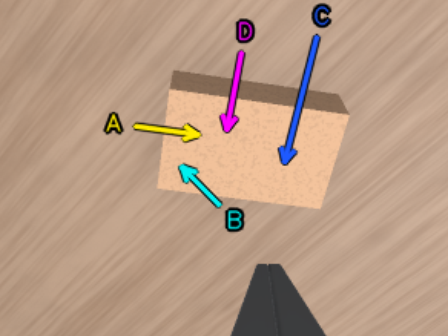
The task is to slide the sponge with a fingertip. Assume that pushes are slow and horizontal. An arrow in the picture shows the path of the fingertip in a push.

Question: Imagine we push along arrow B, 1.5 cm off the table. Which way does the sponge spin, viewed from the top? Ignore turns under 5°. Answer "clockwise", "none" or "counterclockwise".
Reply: clockwise
